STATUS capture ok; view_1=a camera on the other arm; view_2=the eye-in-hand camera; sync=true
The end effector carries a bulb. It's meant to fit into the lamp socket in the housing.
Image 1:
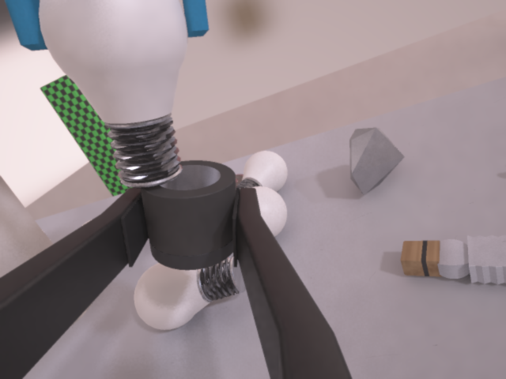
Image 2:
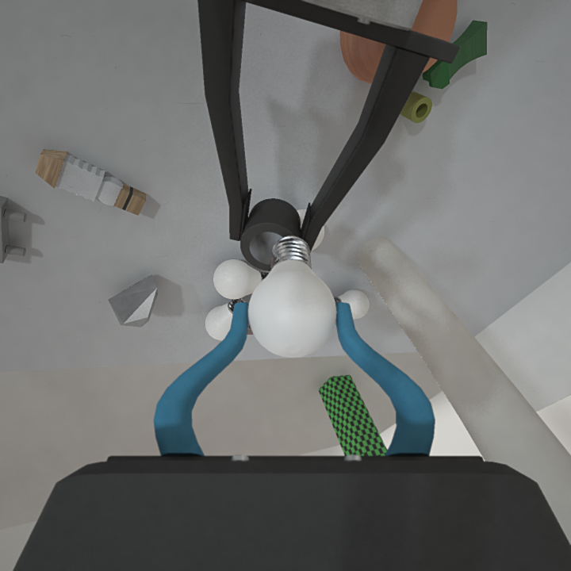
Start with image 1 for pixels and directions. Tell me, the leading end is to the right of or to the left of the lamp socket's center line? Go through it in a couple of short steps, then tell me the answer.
Leading end at (152, 175), lamp socket at (188, 176)
Gap along the axis ≈ 2.0 mm
Pushed straight in, it lands at (152, 180)
Its miss has a component of 36.1 px to the left
Scale that way ≈ 2.41 px/mm
Offset = 36.1 / 2.41 = 15.0 mm
Final answer: left

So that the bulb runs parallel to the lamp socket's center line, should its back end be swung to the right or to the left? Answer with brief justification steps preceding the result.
Leading end at (152, 175)
50 mm back along its center line: (122, 47)
If it were straight, that would be at (133, 47)
The difference has a component of 10.9 px to the left
At about 2.97 px/mm, that's 10.9 / 2.97 = 3.7 mm
Its back end leans asin(3.7 / 50) = 4° that way, so its leading end points to the right
Final answer: right
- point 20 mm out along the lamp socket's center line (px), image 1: (184, 131)
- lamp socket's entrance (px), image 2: (269, 249)
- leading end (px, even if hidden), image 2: (291, 250)
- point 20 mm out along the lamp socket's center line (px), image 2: (265, 267)
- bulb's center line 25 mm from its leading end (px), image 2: (291, 275)
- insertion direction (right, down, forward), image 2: [0.07, -0.68, 0.73]
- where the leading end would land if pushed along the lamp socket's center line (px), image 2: (291, 249)

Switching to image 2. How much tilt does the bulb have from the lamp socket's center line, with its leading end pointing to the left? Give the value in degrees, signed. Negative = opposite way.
+4

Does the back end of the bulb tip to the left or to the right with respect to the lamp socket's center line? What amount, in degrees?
4° right
